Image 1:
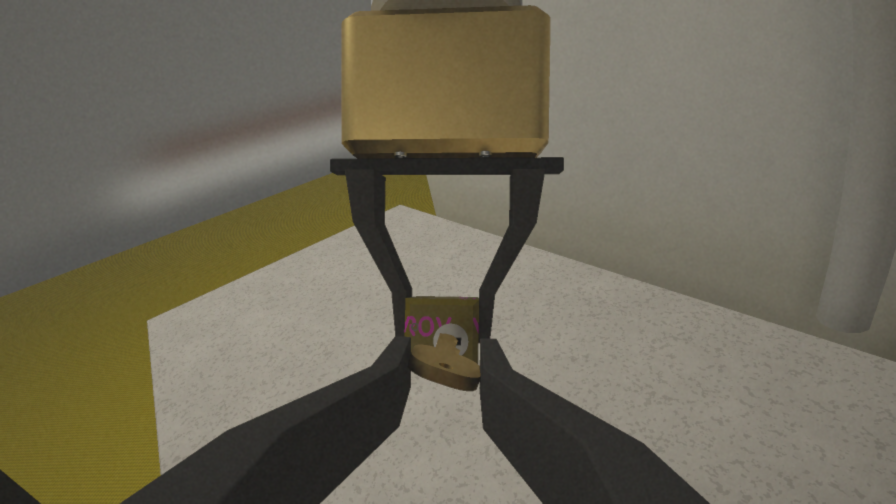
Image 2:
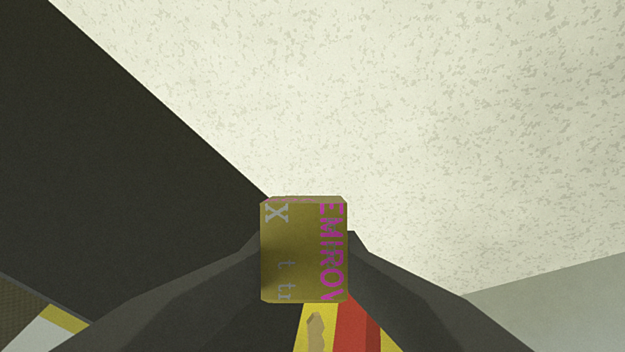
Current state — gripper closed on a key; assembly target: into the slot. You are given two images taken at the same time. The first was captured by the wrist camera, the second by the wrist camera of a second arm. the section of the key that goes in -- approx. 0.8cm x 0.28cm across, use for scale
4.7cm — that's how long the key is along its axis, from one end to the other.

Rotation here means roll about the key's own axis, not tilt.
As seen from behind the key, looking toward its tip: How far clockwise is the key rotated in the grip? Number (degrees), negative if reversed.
16.9
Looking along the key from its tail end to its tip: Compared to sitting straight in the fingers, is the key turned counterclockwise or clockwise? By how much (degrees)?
Clockwise, 16.9°
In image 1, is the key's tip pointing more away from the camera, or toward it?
Away
